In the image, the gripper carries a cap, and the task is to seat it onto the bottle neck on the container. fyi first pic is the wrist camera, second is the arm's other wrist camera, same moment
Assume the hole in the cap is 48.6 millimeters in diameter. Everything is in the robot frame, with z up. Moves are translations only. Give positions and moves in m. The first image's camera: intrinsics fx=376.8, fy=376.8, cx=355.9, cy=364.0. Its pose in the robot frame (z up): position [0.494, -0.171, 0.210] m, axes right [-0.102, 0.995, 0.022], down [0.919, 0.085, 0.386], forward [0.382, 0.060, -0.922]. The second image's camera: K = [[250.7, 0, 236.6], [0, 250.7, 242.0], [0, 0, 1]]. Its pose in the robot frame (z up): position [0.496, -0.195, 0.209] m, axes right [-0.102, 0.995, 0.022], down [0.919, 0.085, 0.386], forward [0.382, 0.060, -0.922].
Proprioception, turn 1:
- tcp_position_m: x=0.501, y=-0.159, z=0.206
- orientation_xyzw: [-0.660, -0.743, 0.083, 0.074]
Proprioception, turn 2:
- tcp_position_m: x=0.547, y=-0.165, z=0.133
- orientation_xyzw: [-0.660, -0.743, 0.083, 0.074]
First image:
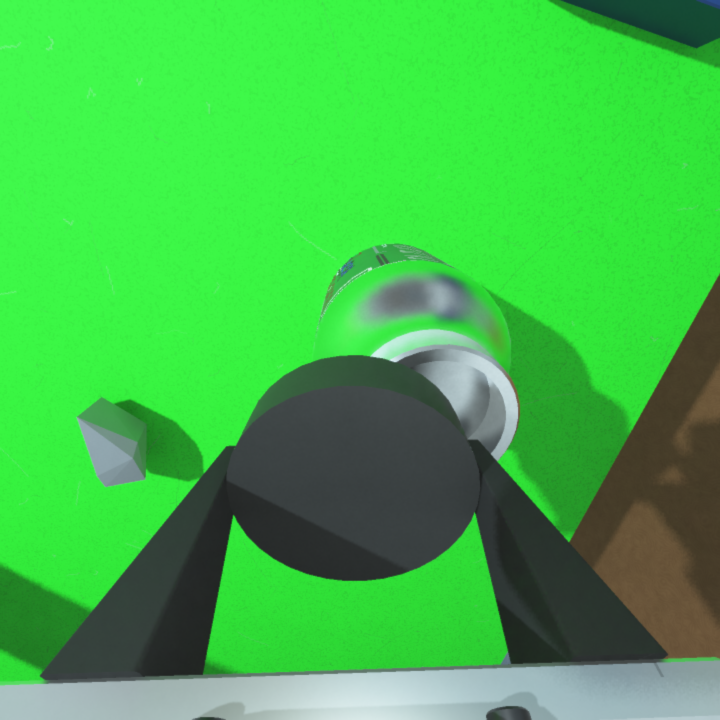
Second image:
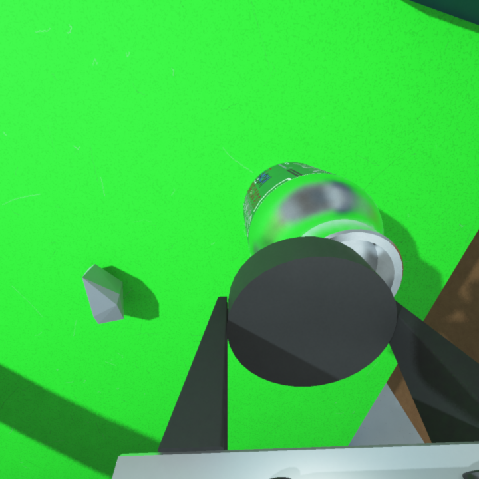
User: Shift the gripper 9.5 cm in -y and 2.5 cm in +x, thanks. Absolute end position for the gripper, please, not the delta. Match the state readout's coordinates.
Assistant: x=0.572, y=-0.260, z=0.133

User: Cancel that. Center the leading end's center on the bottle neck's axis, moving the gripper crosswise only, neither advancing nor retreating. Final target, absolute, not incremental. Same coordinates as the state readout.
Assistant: x=0.545, y=-0.142, z=0.133

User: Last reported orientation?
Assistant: [-0.660, -0.743, 0.083, 0.074]
